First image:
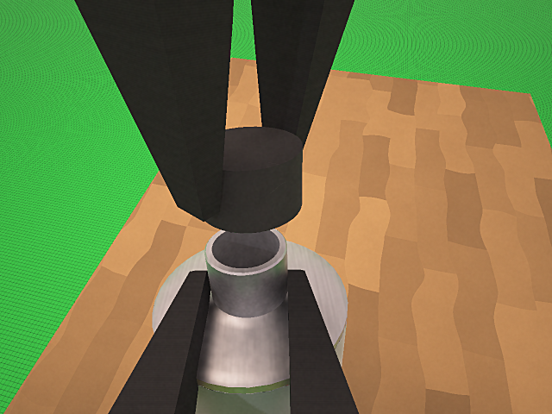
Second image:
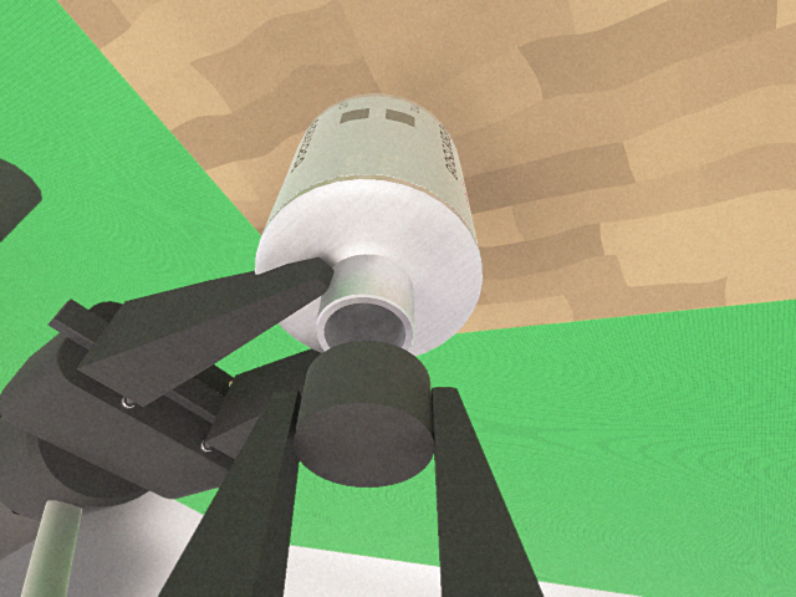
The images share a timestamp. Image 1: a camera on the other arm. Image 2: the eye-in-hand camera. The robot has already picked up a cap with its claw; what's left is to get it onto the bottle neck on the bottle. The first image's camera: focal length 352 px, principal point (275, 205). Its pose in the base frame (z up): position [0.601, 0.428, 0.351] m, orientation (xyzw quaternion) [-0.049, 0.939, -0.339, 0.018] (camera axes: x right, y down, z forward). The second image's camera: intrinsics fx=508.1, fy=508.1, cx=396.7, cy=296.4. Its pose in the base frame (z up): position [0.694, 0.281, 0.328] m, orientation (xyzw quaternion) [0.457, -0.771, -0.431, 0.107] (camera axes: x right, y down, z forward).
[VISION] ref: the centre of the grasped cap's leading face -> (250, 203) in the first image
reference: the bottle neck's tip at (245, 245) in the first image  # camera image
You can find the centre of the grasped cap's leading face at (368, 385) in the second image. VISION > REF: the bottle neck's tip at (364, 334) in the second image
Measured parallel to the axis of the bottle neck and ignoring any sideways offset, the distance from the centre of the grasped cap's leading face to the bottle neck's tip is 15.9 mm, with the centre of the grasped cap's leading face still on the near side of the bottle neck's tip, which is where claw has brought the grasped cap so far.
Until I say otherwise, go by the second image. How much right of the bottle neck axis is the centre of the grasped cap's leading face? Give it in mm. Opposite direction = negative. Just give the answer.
1.9

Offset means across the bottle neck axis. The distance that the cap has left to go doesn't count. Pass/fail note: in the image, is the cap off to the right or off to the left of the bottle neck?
Off to the right

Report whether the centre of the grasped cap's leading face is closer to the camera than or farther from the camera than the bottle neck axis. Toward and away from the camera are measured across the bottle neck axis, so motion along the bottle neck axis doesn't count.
Farther

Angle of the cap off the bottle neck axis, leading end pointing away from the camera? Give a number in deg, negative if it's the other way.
0

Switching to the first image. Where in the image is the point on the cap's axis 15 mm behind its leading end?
(247, 157)

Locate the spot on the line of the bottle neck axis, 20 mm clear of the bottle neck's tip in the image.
(240, 191)

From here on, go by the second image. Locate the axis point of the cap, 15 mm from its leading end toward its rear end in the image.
(365, 436)

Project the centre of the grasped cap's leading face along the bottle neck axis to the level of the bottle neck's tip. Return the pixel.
(371, 340)

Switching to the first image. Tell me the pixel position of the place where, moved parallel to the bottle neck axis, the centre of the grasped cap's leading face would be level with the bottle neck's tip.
(254, 245)
